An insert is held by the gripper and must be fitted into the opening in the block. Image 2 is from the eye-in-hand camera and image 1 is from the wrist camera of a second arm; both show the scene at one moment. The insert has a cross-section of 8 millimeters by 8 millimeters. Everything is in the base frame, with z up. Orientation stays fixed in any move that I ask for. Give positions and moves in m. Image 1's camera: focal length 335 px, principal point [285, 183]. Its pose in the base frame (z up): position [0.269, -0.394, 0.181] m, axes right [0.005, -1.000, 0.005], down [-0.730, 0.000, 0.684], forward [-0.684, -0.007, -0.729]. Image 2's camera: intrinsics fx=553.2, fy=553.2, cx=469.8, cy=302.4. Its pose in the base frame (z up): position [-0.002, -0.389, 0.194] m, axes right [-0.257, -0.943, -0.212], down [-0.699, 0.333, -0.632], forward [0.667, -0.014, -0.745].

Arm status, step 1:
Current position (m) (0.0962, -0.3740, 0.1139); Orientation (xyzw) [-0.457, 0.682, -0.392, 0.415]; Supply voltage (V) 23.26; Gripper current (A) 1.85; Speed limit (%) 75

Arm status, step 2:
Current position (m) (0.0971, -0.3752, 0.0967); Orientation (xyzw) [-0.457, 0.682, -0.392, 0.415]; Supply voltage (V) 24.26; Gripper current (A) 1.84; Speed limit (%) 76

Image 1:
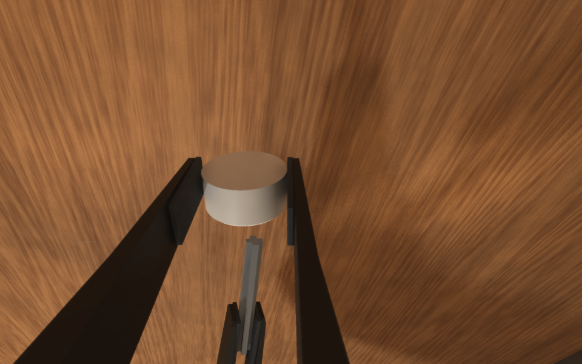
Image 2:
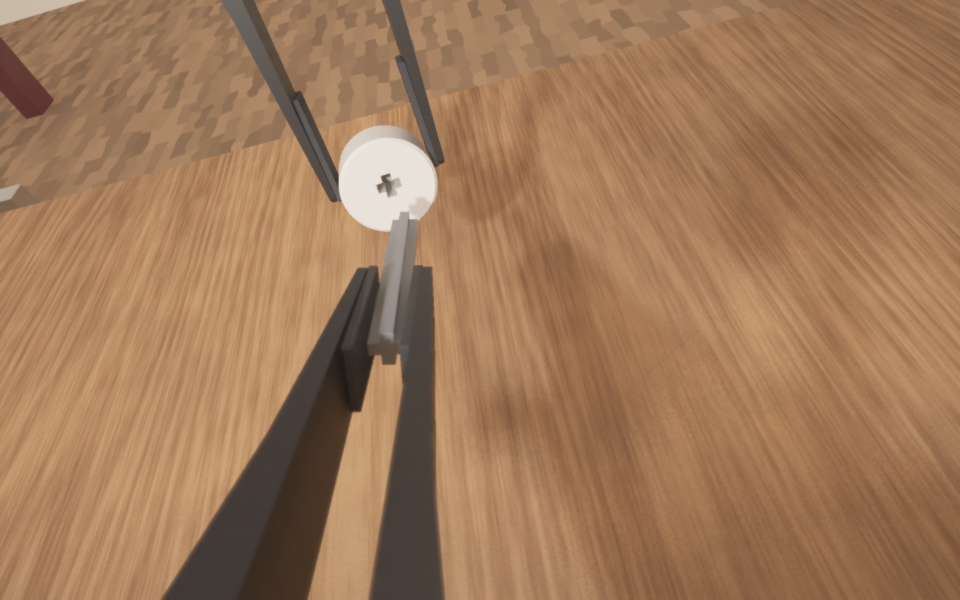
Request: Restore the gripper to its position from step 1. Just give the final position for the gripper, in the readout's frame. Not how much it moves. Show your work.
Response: Now at (0.0971, -0.3752, 0.0967)
Move by (-0.0009, 0.0012, 0.0172)
x: 0.0971 - 0.0009 = 0.0962
y: -0.3752 + 0.0012 = -0.3740
z: 0.0967 + 0.0172 = 0.1139
So: (0.0962, -0.3740, 0.1139)

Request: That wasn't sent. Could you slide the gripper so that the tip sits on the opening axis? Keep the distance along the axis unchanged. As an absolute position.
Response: (0.0982, -0.3734, 0.1013)
